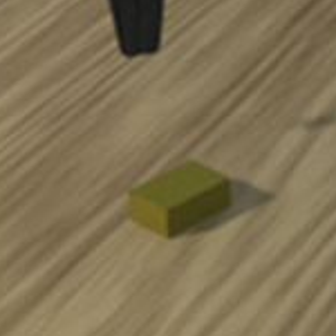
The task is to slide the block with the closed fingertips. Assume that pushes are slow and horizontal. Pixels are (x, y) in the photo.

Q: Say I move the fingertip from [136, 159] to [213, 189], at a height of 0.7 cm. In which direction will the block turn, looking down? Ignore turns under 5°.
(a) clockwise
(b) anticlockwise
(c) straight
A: a
